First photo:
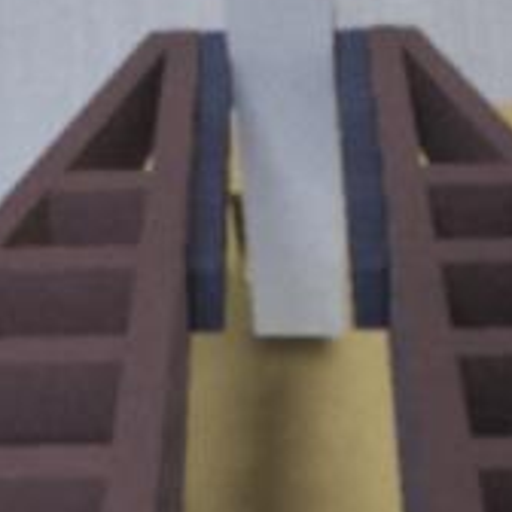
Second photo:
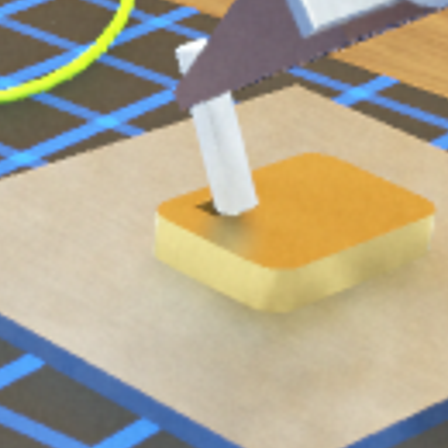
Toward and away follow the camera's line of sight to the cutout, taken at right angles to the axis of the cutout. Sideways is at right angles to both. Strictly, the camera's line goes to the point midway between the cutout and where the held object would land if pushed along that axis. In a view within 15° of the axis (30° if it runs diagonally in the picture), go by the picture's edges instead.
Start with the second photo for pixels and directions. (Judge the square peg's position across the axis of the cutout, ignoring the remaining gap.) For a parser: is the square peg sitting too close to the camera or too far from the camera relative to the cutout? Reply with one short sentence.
It is too close to the camera.
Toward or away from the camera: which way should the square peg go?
Away from the camera
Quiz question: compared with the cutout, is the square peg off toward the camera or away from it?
Toward it
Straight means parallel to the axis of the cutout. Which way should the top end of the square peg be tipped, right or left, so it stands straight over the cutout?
It should be tipped right.
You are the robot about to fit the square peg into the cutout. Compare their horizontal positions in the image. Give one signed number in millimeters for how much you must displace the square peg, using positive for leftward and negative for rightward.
+6 mm
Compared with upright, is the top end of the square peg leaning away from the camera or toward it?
away
